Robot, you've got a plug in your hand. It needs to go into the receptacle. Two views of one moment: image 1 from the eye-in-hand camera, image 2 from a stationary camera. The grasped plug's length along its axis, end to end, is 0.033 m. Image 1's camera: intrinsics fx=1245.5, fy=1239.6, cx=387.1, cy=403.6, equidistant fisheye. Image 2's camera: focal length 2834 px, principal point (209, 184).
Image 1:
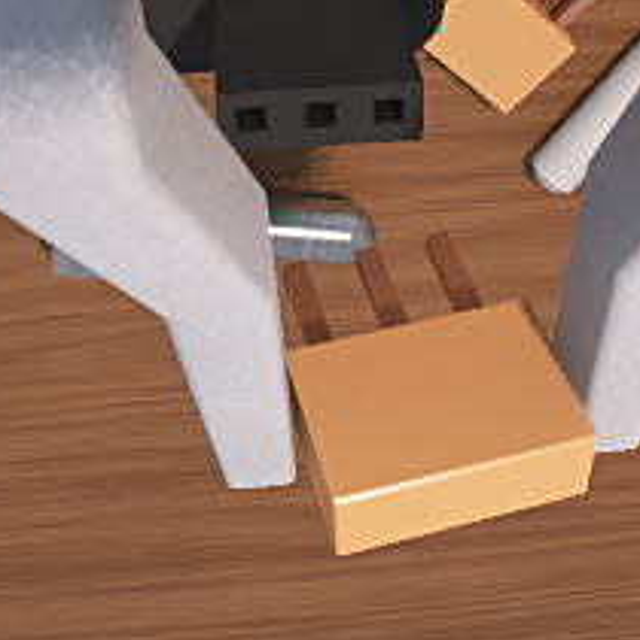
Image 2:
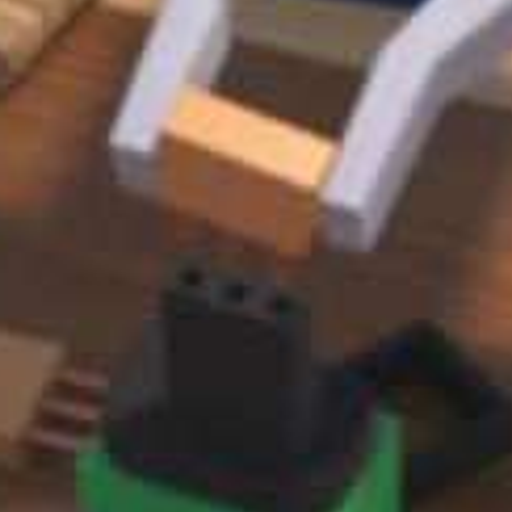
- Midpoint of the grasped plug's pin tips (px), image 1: (365, 256)
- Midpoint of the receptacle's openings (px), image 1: (320, 117)
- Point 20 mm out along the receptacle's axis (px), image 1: (333, 211)
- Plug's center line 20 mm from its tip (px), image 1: (422, 391)
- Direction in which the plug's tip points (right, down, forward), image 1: [-0.29, -0.74, 0.61]
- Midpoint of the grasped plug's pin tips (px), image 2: (230, 258)
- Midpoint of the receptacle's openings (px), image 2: (235, 291)
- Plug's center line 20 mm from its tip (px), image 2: (240, 187)
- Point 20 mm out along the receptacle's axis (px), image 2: (231, 203)
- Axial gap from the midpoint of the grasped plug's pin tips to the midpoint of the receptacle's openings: 16.8 mm
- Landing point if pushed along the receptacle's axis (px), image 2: (234, 331)
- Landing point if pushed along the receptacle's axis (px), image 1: (352, 175)
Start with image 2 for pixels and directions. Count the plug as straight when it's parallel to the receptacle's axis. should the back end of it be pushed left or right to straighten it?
left
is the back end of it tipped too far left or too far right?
right
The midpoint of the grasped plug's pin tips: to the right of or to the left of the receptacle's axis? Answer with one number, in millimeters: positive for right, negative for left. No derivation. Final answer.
-0.5
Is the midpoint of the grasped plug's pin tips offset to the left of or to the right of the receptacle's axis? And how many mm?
Left, 0.5 mm
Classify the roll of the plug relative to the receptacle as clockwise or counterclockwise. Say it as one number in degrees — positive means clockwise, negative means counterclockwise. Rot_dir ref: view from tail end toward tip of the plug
-2
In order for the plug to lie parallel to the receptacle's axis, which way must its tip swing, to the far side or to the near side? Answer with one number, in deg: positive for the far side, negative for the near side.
-12
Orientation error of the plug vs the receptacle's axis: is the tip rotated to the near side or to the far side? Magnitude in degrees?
Far side, 12 deg
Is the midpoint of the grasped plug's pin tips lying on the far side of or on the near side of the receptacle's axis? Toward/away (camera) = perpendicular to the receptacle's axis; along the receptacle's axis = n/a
Near side
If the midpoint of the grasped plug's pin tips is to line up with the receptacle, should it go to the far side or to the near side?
Far side
